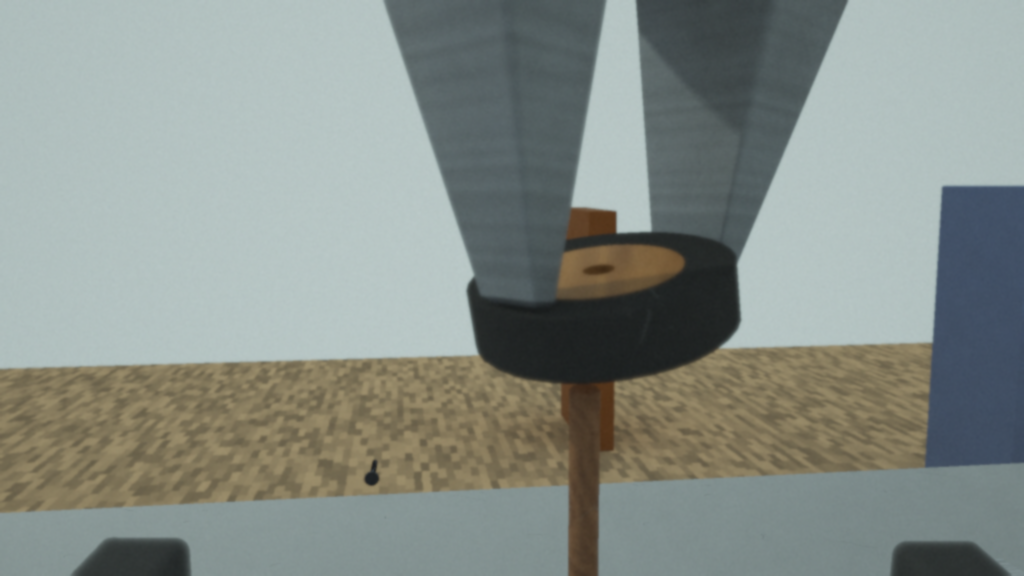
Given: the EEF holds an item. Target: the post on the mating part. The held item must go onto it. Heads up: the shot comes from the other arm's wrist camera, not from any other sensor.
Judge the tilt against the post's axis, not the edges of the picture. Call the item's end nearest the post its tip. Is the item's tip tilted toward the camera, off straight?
No.
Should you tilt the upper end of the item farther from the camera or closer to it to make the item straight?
farther
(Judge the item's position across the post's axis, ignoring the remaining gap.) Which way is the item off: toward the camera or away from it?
Away from the camera, 2 mm.
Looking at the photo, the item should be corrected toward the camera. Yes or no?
Yes
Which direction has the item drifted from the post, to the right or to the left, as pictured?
It has drifted to the right.
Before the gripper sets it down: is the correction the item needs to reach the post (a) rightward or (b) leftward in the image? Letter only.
b
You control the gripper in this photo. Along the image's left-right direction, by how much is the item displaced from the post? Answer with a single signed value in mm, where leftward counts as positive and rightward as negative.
-4 mm
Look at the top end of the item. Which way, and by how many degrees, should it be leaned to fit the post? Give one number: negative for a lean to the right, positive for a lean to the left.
-7°
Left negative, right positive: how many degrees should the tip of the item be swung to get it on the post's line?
-7°
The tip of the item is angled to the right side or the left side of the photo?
It is angled to the right side.
